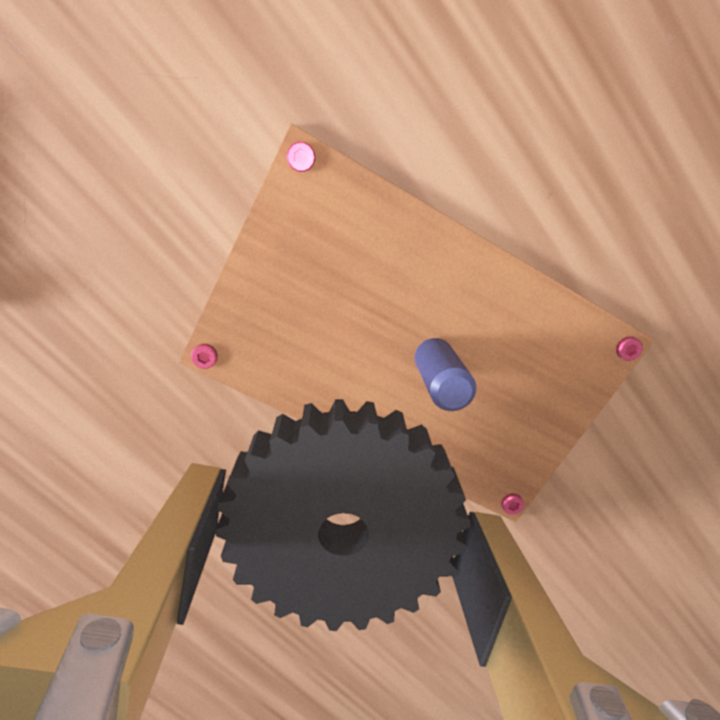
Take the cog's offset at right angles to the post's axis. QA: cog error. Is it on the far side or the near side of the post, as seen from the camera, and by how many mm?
Far side, 20.8 mm
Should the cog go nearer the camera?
Yes
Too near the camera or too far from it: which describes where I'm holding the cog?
Too far from it.
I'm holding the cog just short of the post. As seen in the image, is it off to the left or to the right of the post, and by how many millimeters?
To the left, 30.9 mm
